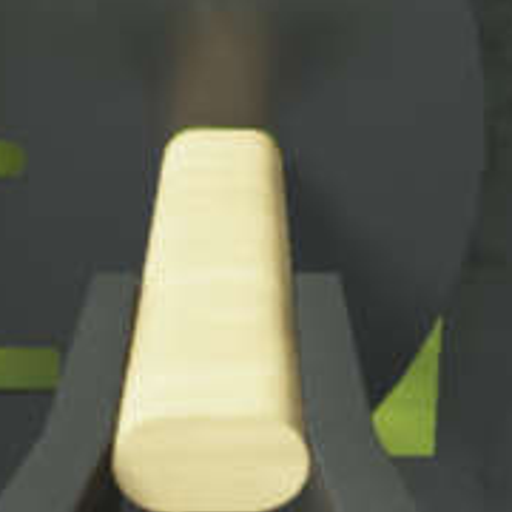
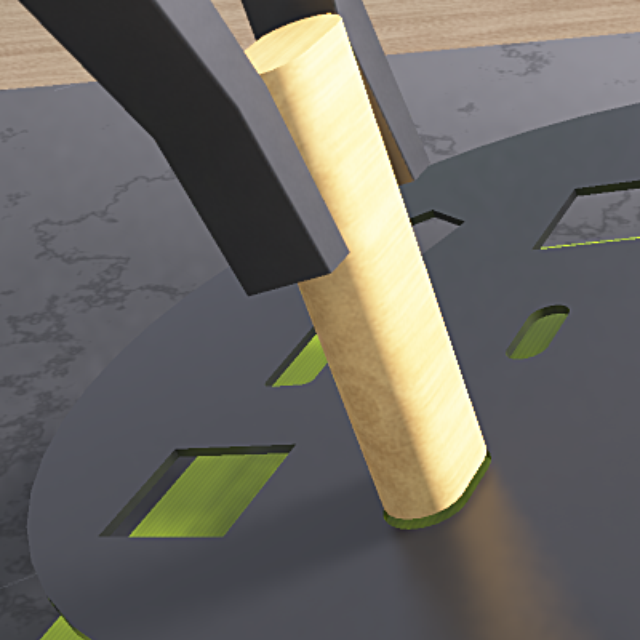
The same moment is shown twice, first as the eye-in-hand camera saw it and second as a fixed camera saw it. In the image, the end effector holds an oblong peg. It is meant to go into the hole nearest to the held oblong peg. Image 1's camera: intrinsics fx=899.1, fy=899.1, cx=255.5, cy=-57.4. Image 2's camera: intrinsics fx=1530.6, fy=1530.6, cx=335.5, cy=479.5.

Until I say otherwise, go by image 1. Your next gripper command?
It's lined up and straight, so guide it straight in.
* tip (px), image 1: (222, 162)
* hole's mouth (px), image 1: (223, 159)
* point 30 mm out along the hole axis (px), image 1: (220, 236)
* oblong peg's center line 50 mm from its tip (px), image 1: (216, 312)
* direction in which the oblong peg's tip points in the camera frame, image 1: [-0.02, -0.25, 0.97]
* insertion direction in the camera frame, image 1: [-0.01, -0.24, 0.97]
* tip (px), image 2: (435, 477)
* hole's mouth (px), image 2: (437, 485)
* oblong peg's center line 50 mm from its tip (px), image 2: (344, 224)
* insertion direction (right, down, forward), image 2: [0.32, 0.82, 0.48]
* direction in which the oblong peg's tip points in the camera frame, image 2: [0.33, 0.81, 0.48]
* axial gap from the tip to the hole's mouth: 1.7 mm
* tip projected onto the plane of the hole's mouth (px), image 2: (438, 484)
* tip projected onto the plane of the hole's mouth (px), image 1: (223, 158)
